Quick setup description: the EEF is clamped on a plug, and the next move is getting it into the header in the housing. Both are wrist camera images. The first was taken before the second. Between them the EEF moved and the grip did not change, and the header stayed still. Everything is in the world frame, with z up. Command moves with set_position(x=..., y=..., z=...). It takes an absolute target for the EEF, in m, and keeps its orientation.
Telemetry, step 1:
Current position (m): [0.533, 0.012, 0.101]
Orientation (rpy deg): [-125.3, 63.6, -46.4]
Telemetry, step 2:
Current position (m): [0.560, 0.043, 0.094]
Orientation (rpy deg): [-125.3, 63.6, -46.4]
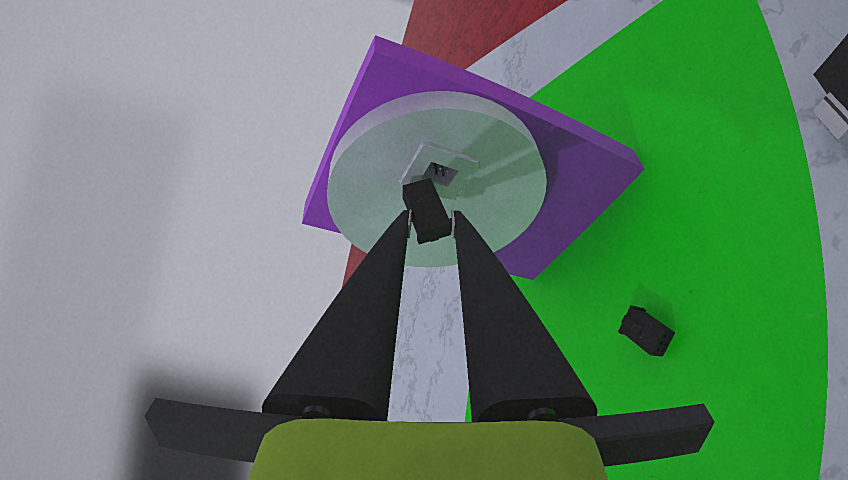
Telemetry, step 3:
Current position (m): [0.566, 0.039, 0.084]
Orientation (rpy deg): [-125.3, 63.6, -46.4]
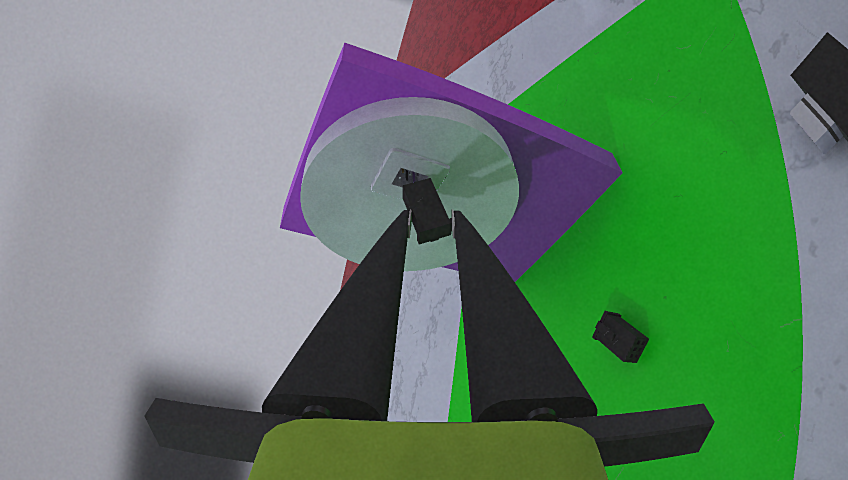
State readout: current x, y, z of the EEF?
[0.566, 0.039, 0.084]
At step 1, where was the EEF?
[0.533, 0.012, 0.101]
